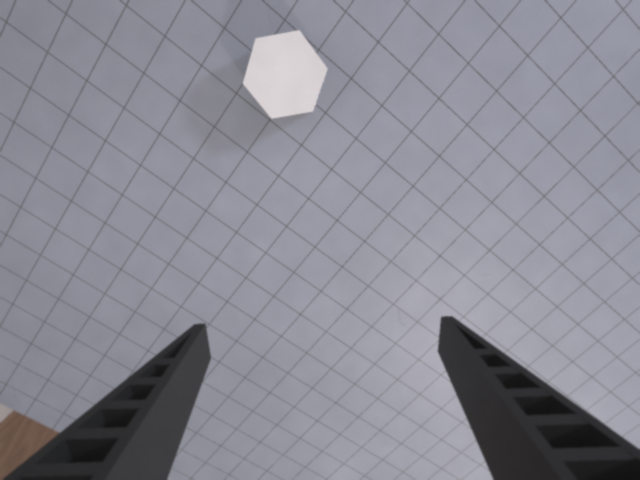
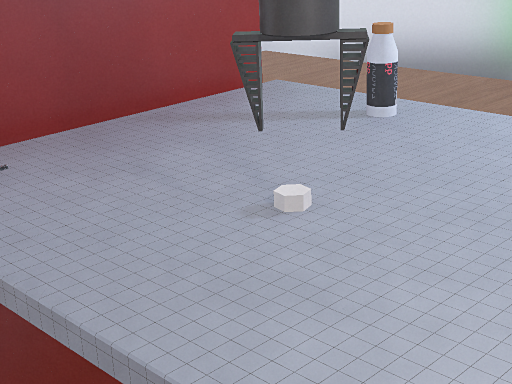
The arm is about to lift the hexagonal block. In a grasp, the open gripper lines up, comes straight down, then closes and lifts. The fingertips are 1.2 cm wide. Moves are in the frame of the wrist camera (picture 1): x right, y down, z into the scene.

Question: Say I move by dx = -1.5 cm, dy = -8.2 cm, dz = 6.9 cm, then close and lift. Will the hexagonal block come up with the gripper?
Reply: No

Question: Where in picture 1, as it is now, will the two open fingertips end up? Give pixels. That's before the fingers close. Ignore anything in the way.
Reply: (221, 132) and (360, 128)

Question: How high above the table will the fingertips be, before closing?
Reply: 0.9 cm
